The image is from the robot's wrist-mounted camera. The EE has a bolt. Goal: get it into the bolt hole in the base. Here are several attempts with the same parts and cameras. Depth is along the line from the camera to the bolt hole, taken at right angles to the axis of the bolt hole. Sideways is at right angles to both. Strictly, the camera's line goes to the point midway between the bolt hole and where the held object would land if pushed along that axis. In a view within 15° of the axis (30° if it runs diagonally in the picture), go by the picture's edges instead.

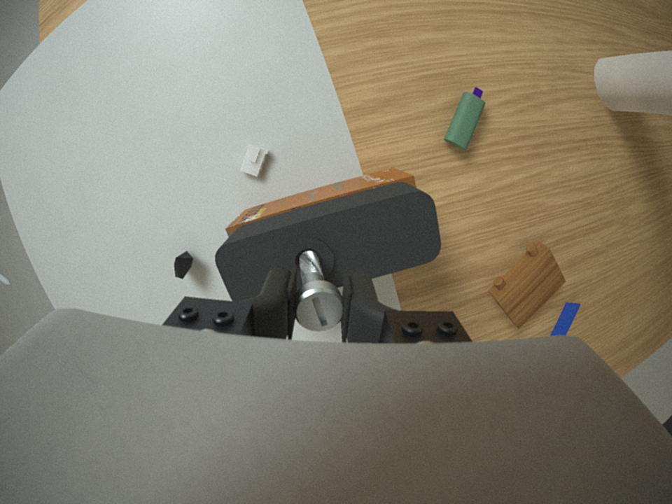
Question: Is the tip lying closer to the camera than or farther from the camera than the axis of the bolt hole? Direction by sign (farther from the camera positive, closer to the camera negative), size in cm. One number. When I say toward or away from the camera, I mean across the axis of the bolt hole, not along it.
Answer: -0.20
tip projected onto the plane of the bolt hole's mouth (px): (308, 257)

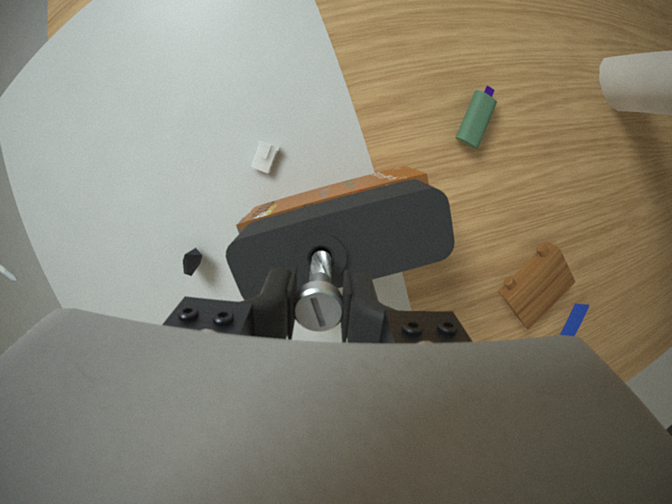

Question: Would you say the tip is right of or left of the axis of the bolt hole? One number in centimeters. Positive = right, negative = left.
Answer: 0.00

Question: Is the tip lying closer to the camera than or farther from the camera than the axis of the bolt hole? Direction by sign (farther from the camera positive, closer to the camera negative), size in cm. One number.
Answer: 0.00
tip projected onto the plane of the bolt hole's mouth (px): (321, 258)

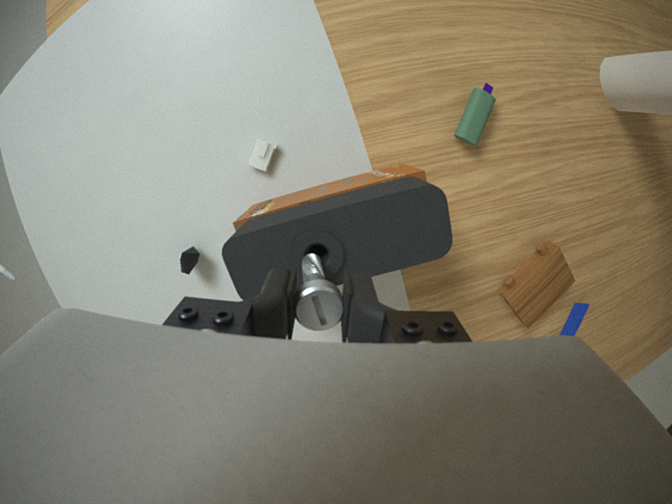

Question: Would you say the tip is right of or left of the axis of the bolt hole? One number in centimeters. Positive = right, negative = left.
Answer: -0.24

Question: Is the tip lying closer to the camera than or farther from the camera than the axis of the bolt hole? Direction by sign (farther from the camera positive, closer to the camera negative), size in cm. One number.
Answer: 0.29
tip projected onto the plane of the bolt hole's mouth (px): (311, 261)

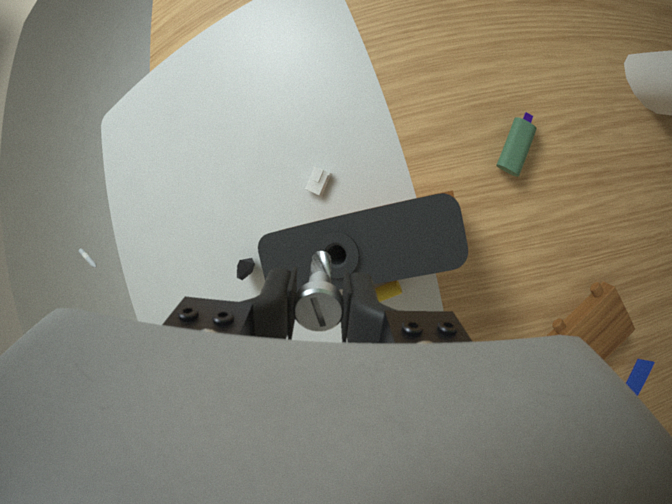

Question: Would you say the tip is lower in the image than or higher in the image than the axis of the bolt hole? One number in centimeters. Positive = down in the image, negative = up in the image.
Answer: -0.13

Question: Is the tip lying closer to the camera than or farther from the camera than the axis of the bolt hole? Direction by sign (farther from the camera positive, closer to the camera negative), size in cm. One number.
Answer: 0.18
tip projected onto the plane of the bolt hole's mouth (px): (331, 254)

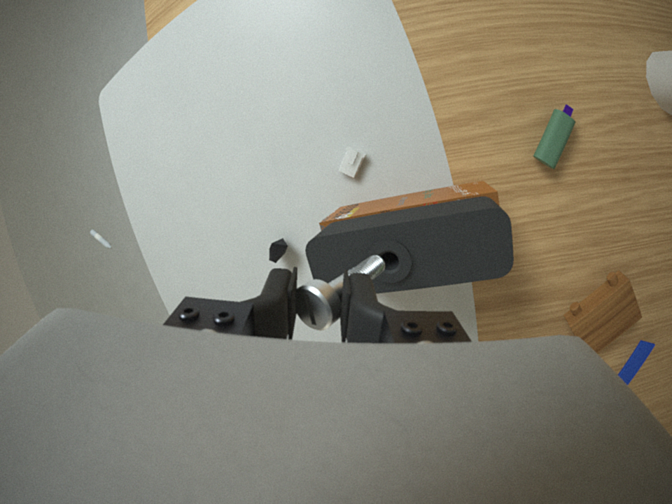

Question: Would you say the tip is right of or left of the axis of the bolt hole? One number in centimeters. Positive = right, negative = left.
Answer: -0.45

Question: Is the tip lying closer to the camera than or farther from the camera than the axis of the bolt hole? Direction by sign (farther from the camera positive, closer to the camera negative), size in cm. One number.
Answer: -0.55
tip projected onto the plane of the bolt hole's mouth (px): (383, 248)

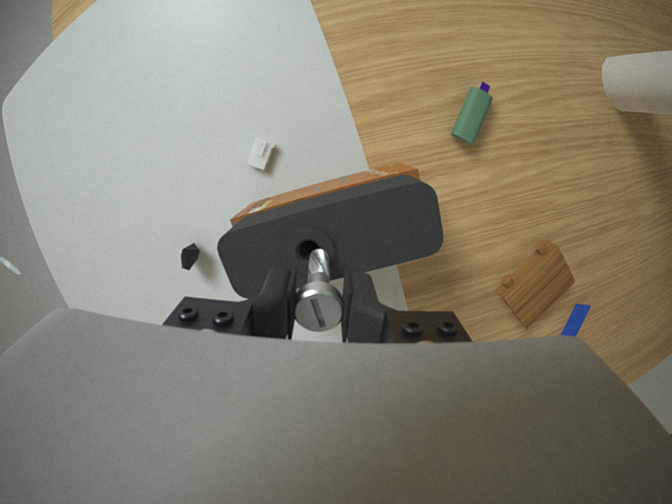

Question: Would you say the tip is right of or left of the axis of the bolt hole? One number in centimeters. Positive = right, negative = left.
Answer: 0.46

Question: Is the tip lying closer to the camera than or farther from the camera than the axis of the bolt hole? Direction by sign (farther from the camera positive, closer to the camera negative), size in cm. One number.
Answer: 0.03
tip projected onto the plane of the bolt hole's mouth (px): (319, 254)
